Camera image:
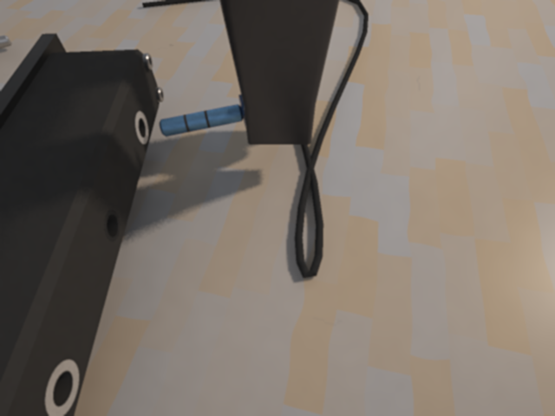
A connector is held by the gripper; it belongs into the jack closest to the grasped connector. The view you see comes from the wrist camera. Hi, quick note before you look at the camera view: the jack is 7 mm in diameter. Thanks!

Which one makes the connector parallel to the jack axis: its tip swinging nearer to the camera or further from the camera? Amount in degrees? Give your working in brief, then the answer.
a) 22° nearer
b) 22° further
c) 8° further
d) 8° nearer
If it were straight, the connector would be seen about 72° from end-on
It's seen about 80° from end-on
Its tail end leans 80 - 72 = 8° further from the camera, so its tip points nearer to the camera
Answer: c
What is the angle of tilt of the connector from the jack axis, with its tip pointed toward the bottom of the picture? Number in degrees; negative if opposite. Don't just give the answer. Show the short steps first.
Tip at (161, 128)
20 mm back along its center line: (215, 117)
If it were straight, that would be at (216, 126)
The difference has a component of 8.9 px toward the top of the picture
At about 2.85 px/mm, that's 8.9 / 2.85 = 3.1 mm
Its tail end leans asin(3.1 / 20) = 9° that way, so its tip points toward the bottom of the picture
Answer: 9
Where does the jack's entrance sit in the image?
(142, 127)
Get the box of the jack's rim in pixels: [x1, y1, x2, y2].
[138, 117, 145, 137]
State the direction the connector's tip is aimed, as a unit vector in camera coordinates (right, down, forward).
[-0.97, 0.22, -0.09]
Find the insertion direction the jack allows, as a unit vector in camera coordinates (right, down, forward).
[-1.00, 0.04, 0.00]
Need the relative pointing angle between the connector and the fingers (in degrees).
87
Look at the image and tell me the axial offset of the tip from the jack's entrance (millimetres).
6.6
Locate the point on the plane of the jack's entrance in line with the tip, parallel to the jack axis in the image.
(142, 129)
